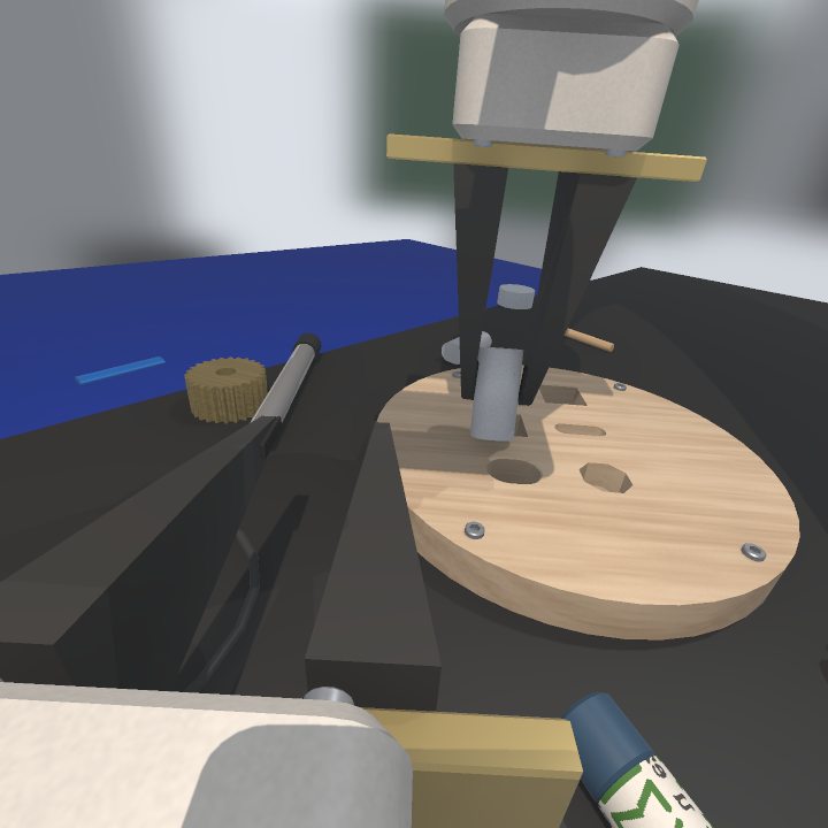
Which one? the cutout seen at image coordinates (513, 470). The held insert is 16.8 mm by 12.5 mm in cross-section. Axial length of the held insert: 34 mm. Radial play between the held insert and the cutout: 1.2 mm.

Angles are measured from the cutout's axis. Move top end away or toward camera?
toward
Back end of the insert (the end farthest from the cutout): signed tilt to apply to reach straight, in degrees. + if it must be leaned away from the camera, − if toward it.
-18°
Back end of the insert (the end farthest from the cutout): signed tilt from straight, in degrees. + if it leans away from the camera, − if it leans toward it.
18°
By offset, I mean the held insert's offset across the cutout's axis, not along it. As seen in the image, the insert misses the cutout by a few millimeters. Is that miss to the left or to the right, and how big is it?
To the left, 10.2 mm
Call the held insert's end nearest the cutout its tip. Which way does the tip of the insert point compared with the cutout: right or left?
Right
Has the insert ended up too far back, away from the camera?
Yes
